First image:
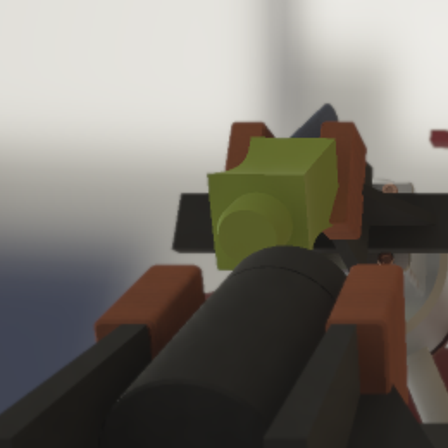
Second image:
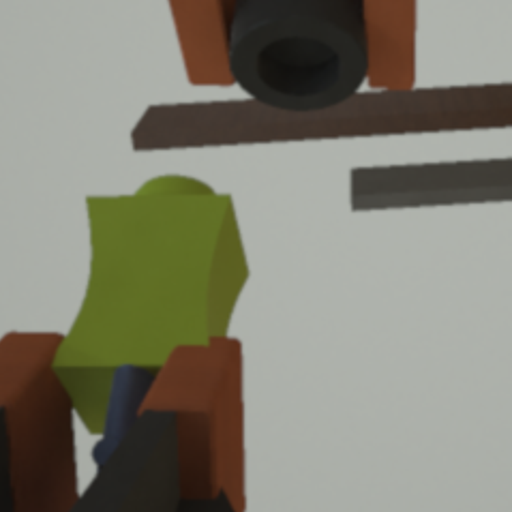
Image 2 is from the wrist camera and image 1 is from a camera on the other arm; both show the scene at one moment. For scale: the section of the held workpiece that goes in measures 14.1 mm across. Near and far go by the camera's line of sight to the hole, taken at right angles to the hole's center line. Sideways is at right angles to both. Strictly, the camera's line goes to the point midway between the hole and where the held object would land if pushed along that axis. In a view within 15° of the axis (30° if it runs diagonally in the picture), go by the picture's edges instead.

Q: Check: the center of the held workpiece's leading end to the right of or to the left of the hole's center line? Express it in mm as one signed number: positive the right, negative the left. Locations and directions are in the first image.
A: -14.6

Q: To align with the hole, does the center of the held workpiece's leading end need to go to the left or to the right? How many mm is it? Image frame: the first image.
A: Right, 14.6 mm

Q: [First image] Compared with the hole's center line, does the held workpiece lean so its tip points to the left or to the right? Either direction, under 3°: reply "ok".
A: ok
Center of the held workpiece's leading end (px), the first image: (247, 237)
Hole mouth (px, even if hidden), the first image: (292, 308)
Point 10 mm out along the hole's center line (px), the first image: (310, 281)
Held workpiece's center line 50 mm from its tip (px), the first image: (315, 158)
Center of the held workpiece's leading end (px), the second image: (178, 197)
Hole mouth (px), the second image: (298, 67)
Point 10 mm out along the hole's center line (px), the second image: (296, 112)
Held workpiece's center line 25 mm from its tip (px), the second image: (155, 347)
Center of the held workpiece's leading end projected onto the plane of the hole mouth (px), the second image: (196, 74)
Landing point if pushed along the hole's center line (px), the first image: (190, 298)

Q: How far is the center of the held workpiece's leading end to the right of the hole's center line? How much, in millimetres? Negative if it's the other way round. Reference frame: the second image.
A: -17.1
